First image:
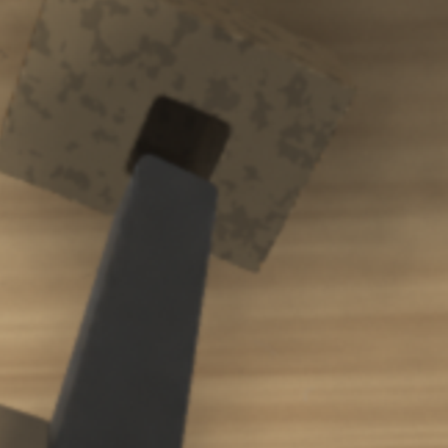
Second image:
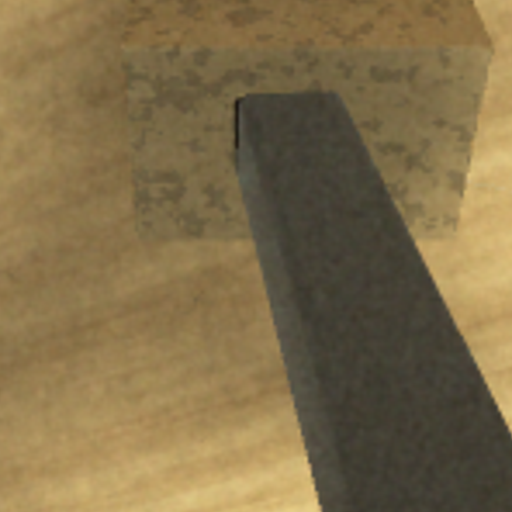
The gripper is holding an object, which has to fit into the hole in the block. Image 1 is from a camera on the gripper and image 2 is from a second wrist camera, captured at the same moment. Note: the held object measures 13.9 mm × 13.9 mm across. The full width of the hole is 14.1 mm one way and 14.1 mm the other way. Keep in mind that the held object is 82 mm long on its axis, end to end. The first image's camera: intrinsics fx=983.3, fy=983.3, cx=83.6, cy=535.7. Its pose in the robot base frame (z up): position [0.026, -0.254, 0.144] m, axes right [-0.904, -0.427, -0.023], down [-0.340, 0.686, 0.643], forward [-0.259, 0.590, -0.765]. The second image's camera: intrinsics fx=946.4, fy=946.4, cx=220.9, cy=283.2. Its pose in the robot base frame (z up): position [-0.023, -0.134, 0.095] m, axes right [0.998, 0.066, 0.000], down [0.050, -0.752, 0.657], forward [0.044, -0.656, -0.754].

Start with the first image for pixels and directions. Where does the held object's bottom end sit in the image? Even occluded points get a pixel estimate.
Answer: [165, 206]
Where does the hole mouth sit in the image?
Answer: [178, 150]
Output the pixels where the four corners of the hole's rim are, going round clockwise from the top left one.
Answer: [157, 92], [236, 126], [198, 205], [122, 174]
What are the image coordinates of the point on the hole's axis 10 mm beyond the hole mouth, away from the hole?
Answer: [181, 172]
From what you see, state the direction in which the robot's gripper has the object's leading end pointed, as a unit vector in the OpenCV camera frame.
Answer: [0.16, -0.68, 0.72]
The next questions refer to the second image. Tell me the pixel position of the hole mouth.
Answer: [282, 139]
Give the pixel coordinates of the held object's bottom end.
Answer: [288, 138]
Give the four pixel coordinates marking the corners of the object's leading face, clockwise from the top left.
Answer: [242, 97], [338, 92], [332, 177], [241, 182]
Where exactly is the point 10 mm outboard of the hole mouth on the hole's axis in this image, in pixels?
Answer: [286, 178]
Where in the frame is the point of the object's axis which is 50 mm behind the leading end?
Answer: [378, 384]
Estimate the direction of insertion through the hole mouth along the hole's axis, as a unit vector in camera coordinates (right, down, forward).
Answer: [0.00, -0.66, 0.75]
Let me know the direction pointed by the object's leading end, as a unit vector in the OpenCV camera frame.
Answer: [-0.11, -0.57, 0.81]
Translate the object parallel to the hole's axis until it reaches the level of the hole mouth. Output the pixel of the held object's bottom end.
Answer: [285, 102]
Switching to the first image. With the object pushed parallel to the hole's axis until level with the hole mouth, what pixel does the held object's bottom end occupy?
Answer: [163, 184]
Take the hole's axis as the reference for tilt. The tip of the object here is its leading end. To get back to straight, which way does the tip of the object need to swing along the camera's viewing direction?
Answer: Away from the camera
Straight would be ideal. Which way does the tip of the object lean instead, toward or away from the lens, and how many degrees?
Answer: Toward the lens, 2°
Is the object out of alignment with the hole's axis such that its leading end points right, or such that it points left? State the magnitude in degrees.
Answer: right, 8°
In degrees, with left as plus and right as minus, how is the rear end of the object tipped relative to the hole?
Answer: +8°
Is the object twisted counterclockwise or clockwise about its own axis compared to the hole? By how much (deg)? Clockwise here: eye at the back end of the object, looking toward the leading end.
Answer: 0°
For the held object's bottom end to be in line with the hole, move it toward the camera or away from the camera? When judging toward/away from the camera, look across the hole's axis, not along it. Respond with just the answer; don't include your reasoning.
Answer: toward
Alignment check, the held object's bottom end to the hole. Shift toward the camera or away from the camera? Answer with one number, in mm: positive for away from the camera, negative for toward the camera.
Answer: -5.1
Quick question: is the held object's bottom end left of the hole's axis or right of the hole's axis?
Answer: left
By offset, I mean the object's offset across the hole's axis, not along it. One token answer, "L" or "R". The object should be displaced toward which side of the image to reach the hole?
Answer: R
